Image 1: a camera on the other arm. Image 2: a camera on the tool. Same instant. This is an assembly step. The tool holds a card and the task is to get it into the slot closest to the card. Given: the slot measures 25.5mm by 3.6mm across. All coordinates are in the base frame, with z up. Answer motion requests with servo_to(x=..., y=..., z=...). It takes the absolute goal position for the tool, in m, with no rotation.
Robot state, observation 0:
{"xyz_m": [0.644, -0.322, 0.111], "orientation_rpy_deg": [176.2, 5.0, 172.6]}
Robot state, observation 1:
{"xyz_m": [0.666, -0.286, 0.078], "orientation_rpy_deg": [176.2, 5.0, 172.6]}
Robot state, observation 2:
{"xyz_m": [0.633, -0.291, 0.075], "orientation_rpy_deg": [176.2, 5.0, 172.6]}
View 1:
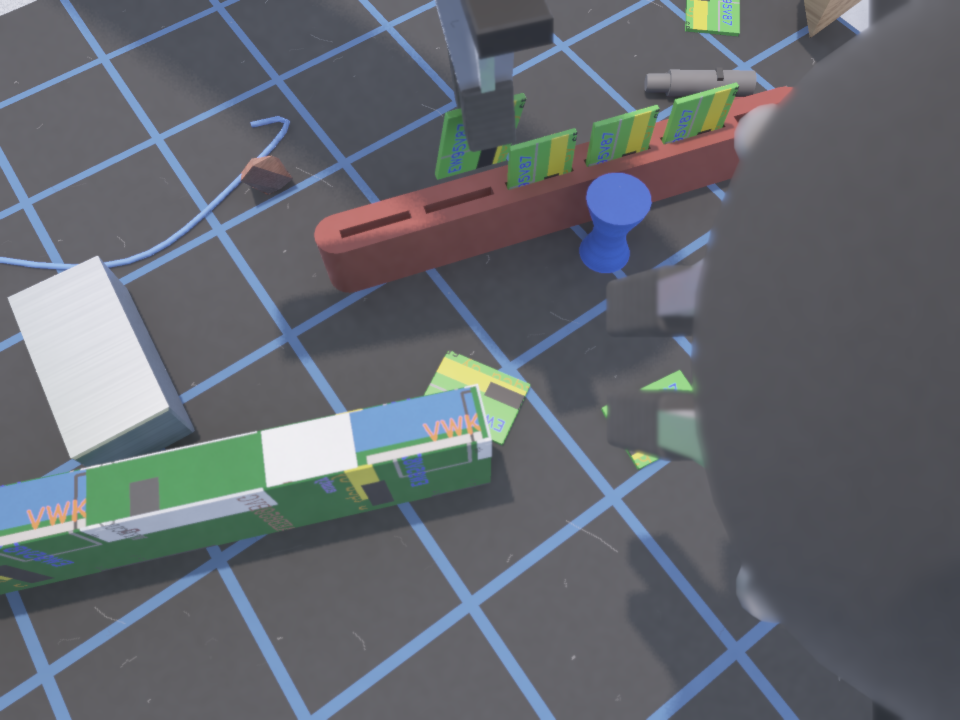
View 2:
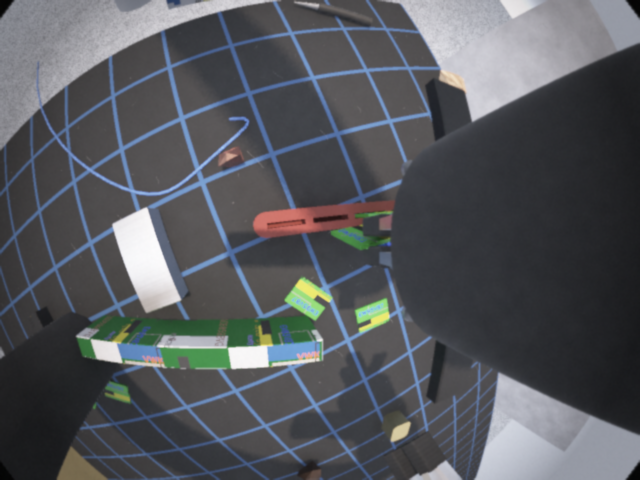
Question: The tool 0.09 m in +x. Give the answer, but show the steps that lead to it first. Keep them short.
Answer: Now at [0.633, -0.291, 0.075]
Move by [0.090, 0.000, 0.000]
x: 0.633 + 0.090 = 0.723
y: -0.291 + 0.000 = -0.291
z: 0.075 + 0.000 = 0.075
=> servo_to(x=0.723, y=-0.291, z=0.075)
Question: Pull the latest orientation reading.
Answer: [176.2, 5.0, 172.6]
